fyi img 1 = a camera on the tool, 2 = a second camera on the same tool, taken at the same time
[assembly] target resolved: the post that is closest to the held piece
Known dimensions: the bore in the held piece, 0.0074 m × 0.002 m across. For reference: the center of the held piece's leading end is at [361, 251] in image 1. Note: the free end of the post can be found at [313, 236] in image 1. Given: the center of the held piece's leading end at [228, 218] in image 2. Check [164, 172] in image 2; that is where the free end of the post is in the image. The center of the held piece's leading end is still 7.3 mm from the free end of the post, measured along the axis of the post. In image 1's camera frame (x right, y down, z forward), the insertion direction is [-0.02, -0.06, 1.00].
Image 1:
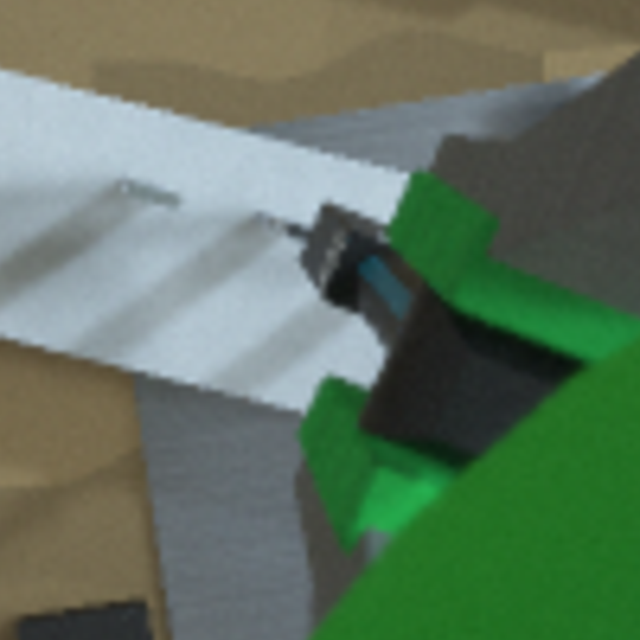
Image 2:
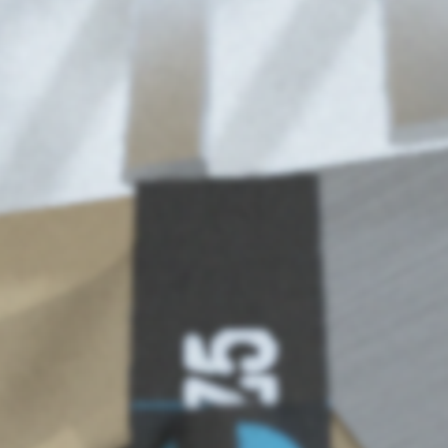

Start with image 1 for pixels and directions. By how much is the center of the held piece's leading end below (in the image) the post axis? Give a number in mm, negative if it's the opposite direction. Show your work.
Leading end at [361, 251], post at [313, 236]
Gap along the axis ≈ 7.3 mm
Pushed straight on, it lands at [351, 247]
Its miss has a component of 11.4 px down in the image
Scale that way ≈ 7.81 px/mm
Offset = 11.4 / 7.81 = 1.5 mm
Answer: +1.5
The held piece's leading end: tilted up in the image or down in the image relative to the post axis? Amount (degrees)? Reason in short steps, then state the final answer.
Leading end at [361, 251]
50 mm back along its center line: [438, 339]
If it were straight, that would be at [451, 284]
The difference has a component of 54.5 px down in the image
At about 10.53 px/mm, that's 54.5 / 10.53 = 5.2 mm
Its tail end leans asin(5.2 / 50) = 6° that way, so its leading end points up in the image
Answer: 6° up
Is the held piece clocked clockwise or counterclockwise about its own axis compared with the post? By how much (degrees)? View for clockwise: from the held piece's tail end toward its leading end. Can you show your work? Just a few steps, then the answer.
Across its leading end, its midline runs from [347, 282] to [375, 219]
Matched to the post, that would run from [352, 283] to [370, 218]
So it's rolled about 8° clockwise
Answer: 8° clockwise
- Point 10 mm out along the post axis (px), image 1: [324, 240]
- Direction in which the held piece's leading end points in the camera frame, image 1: [0.00, -0.16, 0.99]
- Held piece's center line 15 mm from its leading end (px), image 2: [229, 354]
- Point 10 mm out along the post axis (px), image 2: [159, 246]
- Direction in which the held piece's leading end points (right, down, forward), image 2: [0.02, -0.78, 0.62]
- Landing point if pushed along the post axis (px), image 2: [229, 165]
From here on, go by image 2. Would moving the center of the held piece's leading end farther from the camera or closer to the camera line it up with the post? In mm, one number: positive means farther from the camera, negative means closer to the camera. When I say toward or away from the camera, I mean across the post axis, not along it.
+0.9
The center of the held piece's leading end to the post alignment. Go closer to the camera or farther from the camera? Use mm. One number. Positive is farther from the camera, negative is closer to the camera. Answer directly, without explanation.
+0.9
